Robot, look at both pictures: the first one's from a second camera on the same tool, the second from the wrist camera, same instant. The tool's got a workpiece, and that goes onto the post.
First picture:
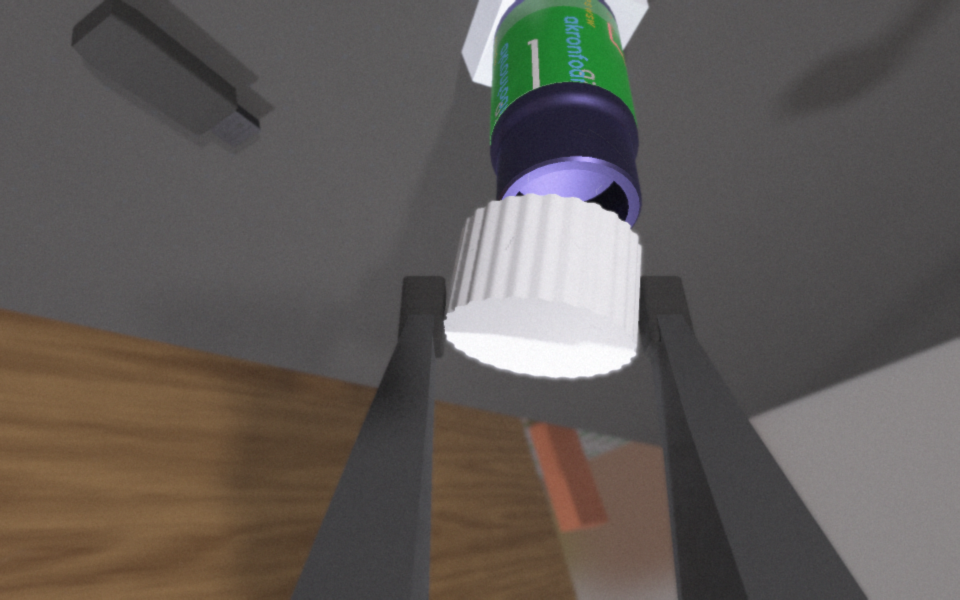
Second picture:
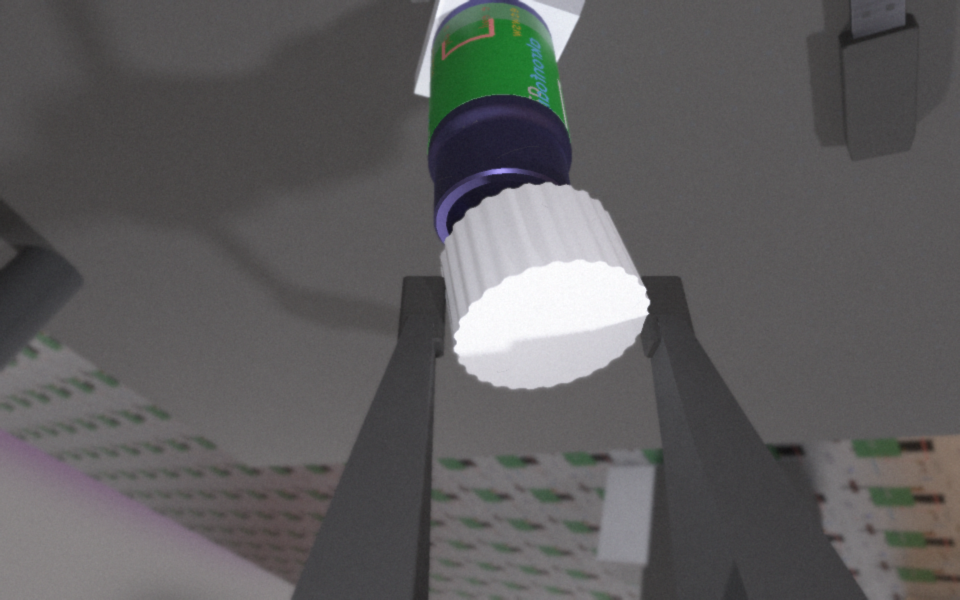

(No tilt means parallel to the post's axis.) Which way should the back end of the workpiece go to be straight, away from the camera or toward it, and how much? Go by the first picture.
Toward the camera, 6.4 degrees.
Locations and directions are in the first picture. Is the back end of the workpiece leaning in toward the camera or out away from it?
away
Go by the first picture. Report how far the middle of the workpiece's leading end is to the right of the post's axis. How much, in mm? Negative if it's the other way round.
-4.9
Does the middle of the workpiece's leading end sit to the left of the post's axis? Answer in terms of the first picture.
yes
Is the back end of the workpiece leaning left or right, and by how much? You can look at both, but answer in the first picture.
Left, 8.8°
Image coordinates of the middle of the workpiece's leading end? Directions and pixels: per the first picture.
[549, 249]
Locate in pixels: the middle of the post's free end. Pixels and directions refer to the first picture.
[568, 214]
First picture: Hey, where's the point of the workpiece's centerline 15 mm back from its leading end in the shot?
[541, 307]
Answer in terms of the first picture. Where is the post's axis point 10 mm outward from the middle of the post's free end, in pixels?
[570, 246]
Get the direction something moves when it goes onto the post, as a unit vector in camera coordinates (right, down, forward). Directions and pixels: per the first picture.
[0.03, -0.83, 0.56]
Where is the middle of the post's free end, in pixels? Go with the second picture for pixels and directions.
[504, 223]
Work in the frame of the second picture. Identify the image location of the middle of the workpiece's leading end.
[527, 255]
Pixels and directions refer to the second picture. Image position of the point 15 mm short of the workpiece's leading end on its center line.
[543, 303]
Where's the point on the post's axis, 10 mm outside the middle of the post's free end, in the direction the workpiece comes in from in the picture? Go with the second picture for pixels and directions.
[506, 256]
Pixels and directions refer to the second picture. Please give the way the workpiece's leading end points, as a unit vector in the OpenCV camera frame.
[-0.16, -0.73, 0.66]
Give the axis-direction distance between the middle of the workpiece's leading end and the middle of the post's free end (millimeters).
10.4
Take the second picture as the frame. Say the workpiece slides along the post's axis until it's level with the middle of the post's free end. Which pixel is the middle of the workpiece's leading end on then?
[524, 221]
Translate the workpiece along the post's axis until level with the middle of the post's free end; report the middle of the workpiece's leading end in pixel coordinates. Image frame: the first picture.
[547, 215]
